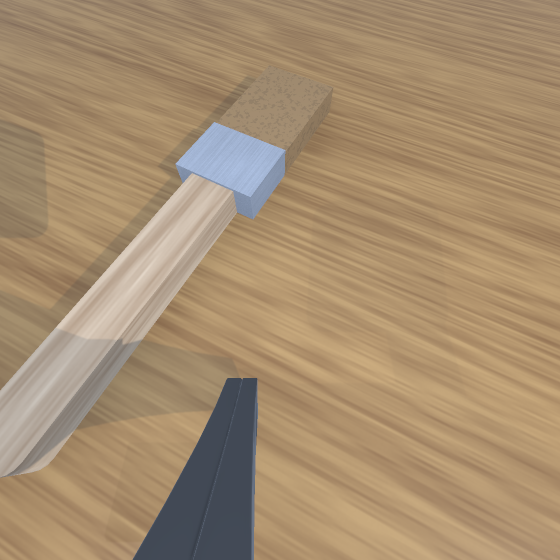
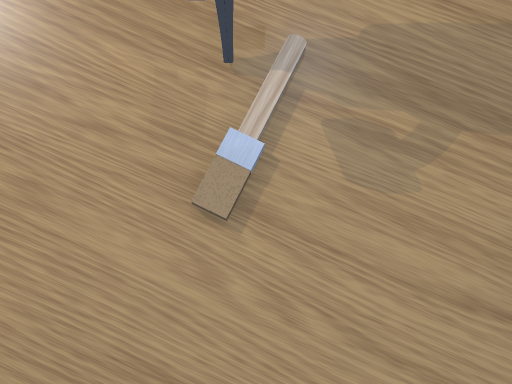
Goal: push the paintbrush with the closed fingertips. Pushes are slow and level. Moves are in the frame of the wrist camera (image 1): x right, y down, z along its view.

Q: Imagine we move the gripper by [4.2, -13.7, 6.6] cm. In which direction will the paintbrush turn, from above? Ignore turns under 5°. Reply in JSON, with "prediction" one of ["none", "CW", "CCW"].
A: {"prediction": "none"}

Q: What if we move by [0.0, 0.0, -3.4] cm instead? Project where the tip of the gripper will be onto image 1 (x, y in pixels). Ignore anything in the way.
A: [220, 464]

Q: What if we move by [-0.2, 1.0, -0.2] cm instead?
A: [234, 435]
